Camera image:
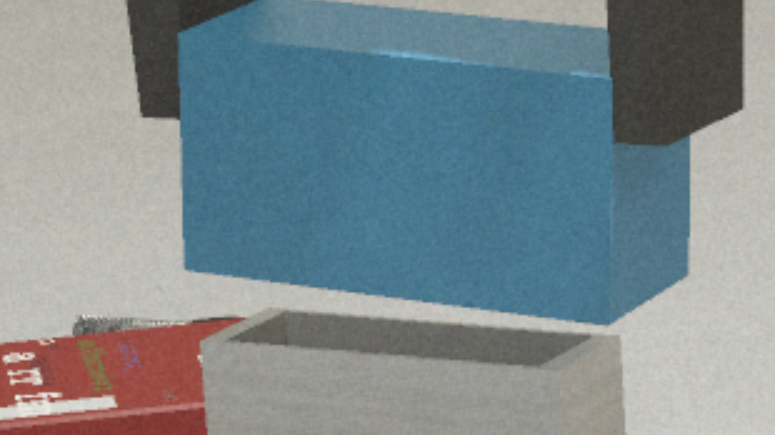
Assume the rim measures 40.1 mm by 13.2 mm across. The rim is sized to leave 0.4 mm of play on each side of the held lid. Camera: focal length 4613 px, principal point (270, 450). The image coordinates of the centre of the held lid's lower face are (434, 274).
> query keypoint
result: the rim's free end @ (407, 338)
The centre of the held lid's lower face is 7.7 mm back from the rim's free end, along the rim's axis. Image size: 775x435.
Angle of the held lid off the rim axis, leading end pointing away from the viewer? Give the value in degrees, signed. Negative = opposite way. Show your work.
Leading end at (434, 274)
20 mm back along its center line: (433, 72)
If it were straight, that would be at (421, 71)
The difference has a component of 1.4 px toward the viewer
At about 2.1 px/mm, that's 1.4 / 2.1 = 0.7 mm
Its top leans asin(0.7 / 20) = 2° that way, so its leading end points away from the viewer
So: 2
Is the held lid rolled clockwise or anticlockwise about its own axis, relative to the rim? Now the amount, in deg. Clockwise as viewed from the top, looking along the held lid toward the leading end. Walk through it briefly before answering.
Across its leading end, its midline runs from (229, 248) to (650, 302)
Matched to the rim, that would run from (235, 245) to (645, 305)
So it's rolled about 3° anticlockwise
So: anticlockwise, 3 degrees
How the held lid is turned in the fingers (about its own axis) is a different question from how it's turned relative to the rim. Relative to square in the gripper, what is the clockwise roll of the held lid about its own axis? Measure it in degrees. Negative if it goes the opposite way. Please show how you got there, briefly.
Across its leading end, its midline runs from (229, 248) to (650, 302)
Square in the fingers, that would run from (235, 245) to (645, 305)
So it's rolled about 3° anticlockwise
So: -3
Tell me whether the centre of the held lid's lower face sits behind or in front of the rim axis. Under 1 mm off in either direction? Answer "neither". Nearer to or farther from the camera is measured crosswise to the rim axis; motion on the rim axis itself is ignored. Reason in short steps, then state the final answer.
Leading end at (434, 274), rim at (407, 338)
Gap along the axis ≈ 7.7 mm
Pushed straight on, it lands at (439, 351)
Its miss has a component of 15.4 px toward the viewer
Scale that way ≈ 2.63 px/mm
Offset = 15.4 / 2.63 = 5.9 mm
So: in front
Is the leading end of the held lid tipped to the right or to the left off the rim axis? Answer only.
left
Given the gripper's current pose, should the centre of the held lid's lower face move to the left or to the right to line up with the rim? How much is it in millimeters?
left, 3.0 mm
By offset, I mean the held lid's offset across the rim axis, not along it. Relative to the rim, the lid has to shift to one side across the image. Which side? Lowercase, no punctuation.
left
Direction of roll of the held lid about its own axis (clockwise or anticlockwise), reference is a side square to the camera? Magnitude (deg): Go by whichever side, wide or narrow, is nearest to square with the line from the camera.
clockwise, 26 degrees
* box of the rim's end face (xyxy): [199, 307, 620, 371]
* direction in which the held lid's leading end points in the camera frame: [0.02, 0.95, 0.31]
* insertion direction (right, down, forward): [0.07, 0.96, 0.28]
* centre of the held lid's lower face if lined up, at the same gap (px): (402, 262)
